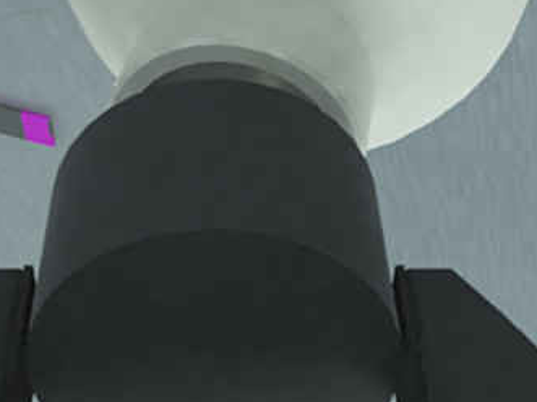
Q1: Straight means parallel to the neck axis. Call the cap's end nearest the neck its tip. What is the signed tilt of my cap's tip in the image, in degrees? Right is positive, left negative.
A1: -10.0°
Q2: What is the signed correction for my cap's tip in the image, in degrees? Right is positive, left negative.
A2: 10.0°
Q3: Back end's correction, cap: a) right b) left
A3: b
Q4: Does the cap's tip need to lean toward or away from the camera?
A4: It needs to lean toward the camera.
